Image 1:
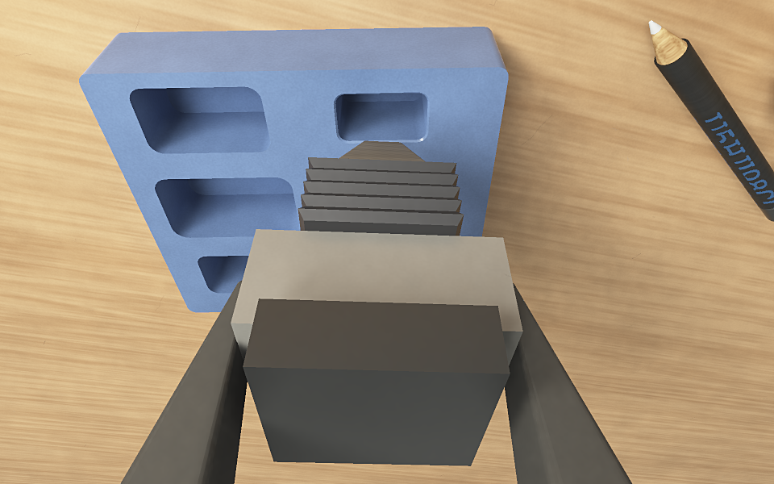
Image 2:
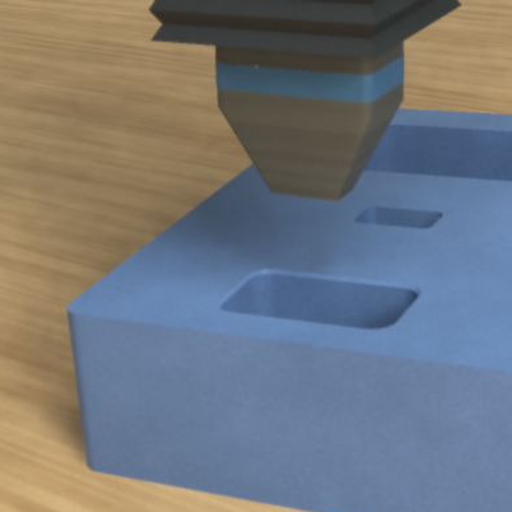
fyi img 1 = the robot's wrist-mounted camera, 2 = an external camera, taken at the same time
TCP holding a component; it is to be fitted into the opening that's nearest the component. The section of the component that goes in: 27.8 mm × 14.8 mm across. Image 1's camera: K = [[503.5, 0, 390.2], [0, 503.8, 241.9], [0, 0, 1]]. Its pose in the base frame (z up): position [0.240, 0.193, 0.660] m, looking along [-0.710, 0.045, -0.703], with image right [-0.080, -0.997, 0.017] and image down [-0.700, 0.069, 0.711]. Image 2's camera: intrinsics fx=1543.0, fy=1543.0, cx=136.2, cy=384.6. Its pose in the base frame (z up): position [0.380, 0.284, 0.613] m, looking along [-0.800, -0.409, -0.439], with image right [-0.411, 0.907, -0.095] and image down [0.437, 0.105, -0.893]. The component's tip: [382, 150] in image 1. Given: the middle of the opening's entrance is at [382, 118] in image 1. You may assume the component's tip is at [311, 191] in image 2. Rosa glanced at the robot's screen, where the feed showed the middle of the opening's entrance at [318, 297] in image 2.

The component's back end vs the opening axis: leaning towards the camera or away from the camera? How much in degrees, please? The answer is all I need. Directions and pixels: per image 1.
Away, 1°

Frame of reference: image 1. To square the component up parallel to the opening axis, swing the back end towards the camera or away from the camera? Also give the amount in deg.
Towards, 1°

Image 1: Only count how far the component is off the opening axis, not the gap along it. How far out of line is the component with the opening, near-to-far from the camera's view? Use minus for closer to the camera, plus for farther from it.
-1 mm

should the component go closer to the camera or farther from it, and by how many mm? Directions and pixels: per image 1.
farther from the camera, 1 mm

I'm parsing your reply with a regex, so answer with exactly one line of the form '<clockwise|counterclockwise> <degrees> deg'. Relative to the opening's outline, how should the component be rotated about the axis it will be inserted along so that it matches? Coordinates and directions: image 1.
counterclockwise 3 deg
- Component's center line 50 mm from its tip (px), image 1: [379, 267]
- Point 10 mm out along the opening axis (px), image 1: [382, 134]
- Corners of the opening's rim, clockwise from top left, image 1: [334, 95], [428, 93], [426, 140], [339, 142]
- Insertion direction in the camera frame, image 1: [-0.02, -0.71, 0.70]
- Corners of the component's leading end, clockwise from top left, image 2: [269, 192], [287, 180], [354, 189], [337, 201]
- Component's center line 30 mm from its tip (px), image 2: [308, 12]
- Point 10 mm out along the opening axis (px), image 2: [315, 244]
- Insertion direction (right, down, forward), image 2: [0.09, 0.89, 0.44]
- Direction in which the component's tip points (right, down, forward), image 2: [0.07, 0.90, 0.44]
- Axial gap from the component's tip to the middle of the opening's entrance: 20 mm
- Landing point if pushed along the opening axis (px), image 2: [316, 299]
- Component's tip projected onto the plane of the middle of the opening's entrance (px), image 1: [381, 117]
